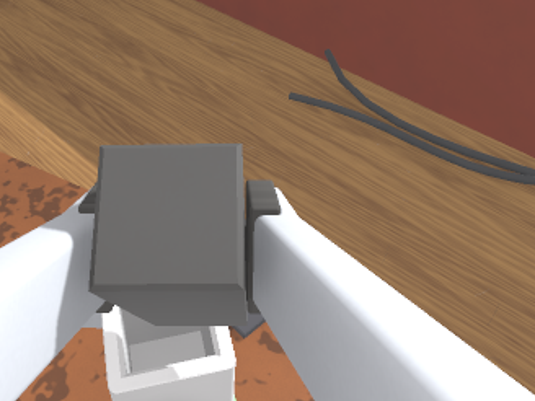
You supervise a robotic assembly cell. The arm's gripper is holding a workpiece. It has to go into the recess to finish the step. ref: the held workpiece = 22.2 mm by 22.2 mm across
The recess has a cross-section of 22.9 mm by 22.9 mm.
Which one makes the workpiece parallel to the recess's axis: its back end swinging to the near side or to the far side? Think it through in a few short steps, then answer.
Tip at (202, 279)
50 mm back along its center line: (181, 239)
If it were straight, that would be at (198, 147)
The difference has a component of 78.2 px to the near side
At about 4.31 px/mm, that's 78.2 / 4.31 = 18.1 mm
Its back end leans asin(18.1 / 50) = 21° that way, so its tip points to the far side
Answer: far side
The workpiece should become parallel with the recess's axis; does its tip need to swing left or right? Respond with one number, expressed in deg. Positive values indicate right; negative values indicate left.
-5
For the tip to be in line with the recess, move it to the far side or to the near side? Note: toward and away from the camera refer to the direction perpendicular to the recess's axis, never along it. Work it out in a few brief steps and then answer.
Tip at (202, 279), recess at (164, 320)
Gap along the axis ≈ 15.7 mm
Pushed straight in, it lands at (203, 309)
Its miss has a component of 6.5 px to the far side
Scale that way ≈ 3.49 px/mm
Offset = 6.5 / 3.49 = 1.9 mm
Answer: near side
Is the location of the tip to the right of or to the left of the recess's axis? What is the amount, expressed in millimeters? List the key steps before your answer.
Tip at (202, 279), recess at (164, 320)
Gap along the axis ≈ 15.7 mm
Pushed straight in, it lands at (203, 309)
Its miss has a component of 39.7 px right
Scale that way ≈ 3.76 px/mm
Offset = 39.7 / 3.76 = 10.6 mm
Answer: right, 10.6 mm
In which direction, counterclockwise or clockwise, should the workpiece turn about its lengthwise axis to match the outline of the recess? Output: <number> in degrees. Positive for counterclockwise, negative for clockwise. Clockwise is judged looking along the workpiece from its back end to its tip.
13
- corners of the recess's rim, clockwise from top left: (116, 290), (198, 274), (215, 352), (125, 371)
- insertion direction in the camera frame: [-0.01, 0.70, 0.72]
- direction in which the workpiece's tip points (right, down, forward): [0.04, 0.38, 0.92]
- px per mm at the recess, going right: 3.8
